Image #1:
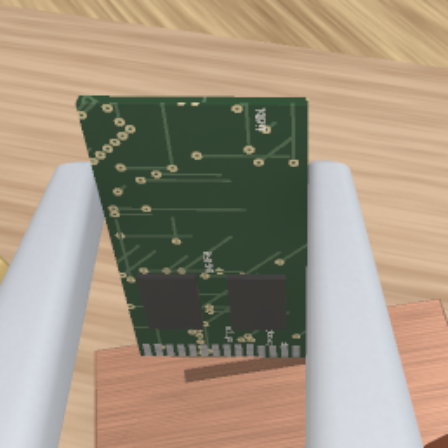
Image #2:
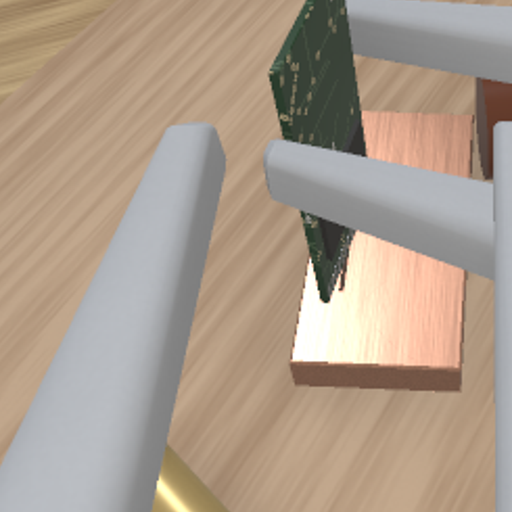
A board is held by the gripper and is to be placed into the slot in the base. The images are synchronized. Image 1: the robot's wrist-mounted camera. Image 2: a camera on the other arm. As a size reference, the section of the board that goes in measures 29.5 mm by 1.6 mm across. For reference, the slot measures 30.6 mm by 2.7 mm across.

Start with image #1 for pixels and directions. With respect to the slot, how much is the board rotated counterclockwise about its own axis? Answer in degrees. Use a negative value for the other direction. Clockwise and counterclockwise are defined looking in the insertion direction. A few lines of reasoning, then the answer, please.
Across its tip, its midline runs from (141, 352) to (307, 354)
Matched to the slot, that would run from (140, 365) to (306, 342)
So it's rolled about 10° clockwise
=> -10

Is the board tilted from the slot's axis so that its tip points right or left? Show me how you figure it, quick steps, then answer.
Tip at (224, 353)
50 mm back along its center line: (198, 147)
If it were straight, that would be at (187, 157)
The difference has a component of 11.2 px right
At about 7.55 px/mm, that's 11.2 / 7.55 = 1.5 mm
Its upper end leans asin(1.5 / 50) = 2° that way, so its tip points left
=> left

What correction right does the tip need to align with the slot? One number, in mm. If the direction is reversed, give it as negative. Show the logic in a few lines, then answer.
Tip at (224, 353), slot at (267, 363)
Gap along the axis ≈ 5.5 mm
Pushed straight in, it lands at (227, 369)
Its miss has a component of 40.9 px left
Scale that way ≈ 5.49 px/mm
Offset = 40.9 / 5.49 = 7.4 mm
=> 7.4

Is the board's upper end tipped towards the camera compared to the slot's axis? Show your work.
Tip at (224, 353)
50 mm back along its center line: (198, 147)
If it were straight, that would be at (187, 157)
The difference has a component of 8.7 px away from the camera
At about 5.31 px/mm, that's 8.7 / 5.31 = 1.6 mm
Its upper end leans asin(1.6 / 50) = 2° that way, so its tip points towards the camera
=> no
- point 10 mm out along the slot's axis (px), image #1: (264, 333)
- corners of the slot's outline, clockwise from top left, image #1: (183, 369), (348, 344), (351, 357), (184, 382)
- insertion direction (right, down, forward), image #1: [0.02, 0.64, 0.77]
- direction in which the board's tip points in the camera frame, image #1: [0.00, 0.67, 0.74]
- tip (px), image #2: (347, 243)
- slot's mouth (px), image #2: (354, 230)
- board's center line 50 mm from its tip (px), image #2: (313, 50)
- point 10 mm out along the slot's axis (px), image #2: (350, 200)
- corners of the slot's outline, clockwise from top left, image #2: (356, 174), (368, 174), (352, 292), (338, 291)
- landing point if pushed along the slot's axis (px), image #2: (349, 259)
